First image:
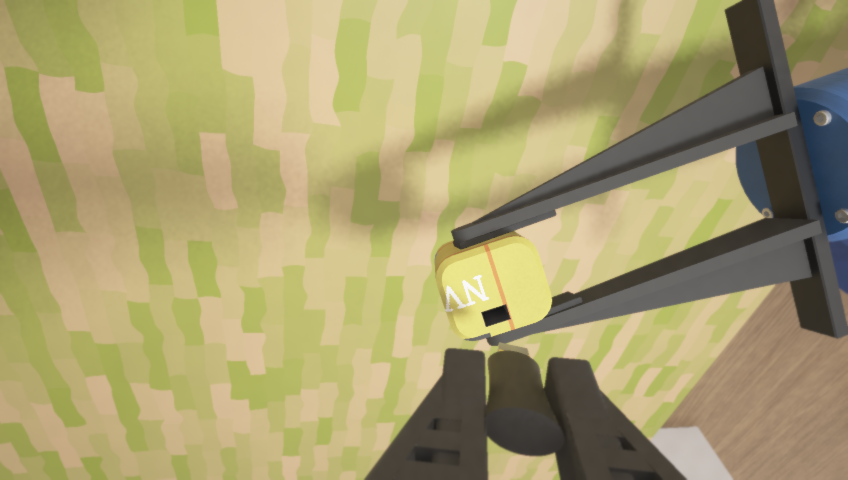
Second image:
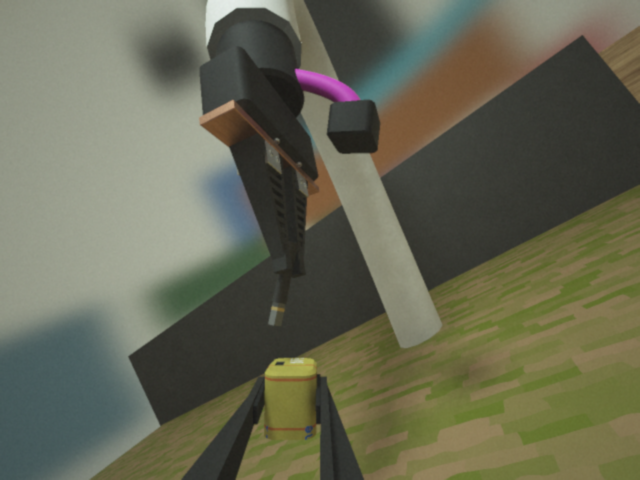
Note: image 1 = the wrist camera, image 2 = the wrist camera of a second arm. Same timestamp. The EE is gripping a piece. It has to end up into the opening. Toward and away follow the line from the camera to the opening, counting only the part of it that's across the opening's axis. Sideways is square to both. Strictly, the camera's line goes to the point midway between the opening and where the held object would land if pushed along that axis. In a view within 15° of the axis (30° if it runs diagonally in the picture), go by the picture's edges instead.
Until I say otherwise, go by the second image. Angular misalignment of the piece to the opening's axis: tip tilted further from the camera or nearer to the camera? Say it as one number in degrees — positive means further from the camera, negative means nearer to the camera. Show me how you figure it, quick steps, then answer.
If it were straight, the piece would be seen about 83° from end-on
It's seen about 86° from end-on
Its rear end leans 86 - 83 = 3° further from the camera, so its tip points nearer to the camera
Final answer: -3
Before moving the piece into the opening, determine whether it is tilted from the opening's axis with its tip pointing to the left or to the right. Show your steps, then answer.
Tip at (274, 325)
50 mm back along its center line: (290, 247)
If it were straight, that would be at (276, 244)
The difference has a component of 14.9 px to the right
At about 1.56 px/mm, that's 14.9 / 1.56 = 9.6 mm
Its rear end leans asin(9.6 / 50) = 11° that way, so its tip points to the left
Final answer: left
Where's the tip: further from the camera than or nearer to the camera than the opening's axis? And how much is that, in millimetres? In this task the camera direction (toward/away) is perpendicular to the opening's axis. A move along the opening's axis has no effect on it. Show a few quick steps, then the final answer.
The second image: tip at (274, 325), opening at (279, 363)
The first image: tip at (511, 353), opening at (495, 315)
Let g be the gap along the axis, d the offset away from the second image's camera, and s the offset to the right in the second image
s ≈ -3.6 mm
In the second image it looks 21.8 mm out along the axis: 0.97 g + 0.24 d = 21.8
In the first image it looks -0.7 mm across the axis (right is positive): -1.0 d = -0.7
Solving: g = 22.3 mm, d = 0.7 mm
Final answer: further, 0.7 mm
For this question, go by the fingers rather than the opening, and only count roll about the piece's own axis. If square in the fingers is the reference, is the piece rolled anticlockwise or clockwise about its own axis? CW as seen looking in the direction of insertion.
clockwise
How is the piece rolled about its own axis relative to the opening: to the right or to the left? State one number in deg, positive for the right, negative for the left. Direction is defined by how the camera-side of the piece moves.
-28
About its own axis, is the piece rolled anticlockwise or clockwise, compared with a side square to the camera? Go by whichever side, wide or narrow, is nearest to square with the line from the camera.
clockwise
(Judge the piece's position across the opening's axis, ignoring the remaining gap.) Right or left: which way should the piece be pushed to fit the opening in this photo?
It should be pushed to the right.
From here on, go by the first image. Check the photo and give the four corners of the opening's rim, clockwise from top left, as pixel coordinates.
(481, 312), (505, 304), (510, 319), (486, 326)
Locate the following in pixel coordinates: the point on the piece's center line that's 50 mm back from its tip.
(522, 425)
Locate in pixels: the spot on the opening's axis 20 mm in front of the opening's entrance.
(506, 337)
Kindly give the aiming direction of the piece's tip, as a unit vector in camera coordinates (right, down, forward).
[0.15, 0.01, 0.99]
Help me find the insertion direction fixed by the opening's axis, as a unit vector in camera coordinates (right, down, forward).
[0.01, -0.13, 0.99]
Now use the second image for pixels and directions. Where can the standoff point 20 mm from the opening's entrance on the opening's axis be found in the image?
(280, 329)
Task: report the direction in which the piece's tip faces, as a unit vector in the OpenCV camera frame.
[-0.18, 0.96, -0.24]
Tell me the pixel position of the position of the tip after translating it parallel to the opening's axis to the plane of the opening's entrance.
(273, 363)
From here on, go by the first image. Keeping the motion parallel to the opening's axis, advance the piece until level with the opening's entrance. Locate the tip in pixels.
(498, 326)
